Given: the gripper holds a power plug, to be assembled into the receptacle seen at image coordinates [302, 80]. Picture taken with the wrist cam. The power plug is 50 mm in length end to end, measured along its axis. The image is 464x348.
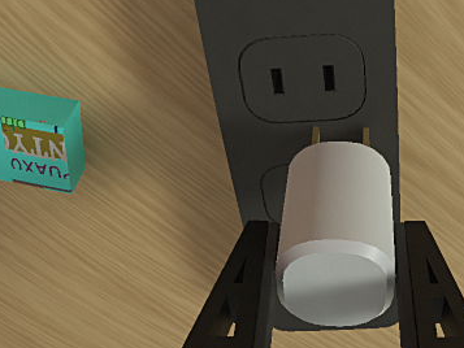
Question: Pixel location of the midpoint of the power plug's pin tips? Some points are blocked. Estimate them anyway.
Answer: [341, 136]
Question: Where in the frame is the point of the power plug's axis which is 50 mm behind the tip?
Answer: [335, 292]
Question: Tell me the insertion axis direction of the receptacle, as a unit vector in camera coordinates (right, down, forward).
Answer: [0.00, -0.50, 0.87]
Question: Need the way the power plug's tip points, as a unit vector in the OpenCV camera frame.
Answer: [0.02, -0.53, 0.85]
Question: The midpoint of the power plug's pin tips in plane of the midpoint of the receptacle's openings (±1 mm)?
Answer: Yes
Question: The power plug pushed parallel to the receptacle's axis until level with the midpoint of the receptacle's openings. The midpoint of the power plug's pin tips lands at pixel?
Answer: [341, 135]
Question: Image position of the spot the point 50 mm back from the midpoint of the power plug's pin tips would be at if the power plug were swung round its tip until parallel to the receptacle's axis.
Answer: [341, 286]
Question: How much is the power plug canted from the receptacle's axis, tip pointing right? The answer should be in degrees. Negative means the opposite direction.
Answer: 1
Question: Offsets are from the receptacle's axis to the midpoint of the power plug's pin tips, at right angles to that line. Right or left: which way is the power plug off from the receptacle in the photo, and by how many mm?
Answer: Right, 10.4 mm
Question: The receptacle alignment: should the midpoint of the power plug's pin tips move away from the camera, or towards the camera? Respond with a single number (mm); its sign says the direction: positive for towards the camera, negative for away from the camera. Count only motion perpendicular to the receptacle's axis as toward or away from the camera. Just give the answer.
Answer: 15.9
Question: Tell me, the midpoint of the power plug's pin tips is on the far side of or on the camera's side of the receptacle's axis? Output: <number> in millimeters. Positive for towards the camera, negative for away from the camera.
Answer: -15.9
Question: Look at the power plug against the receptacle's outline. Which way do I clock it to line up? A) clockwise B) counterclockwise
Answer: B
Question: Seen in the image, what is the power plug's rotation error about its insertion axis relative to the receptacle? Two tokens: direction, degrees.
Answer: clockwise 4
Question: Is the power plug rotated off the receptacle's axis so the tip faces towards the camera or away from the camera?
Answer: Towards
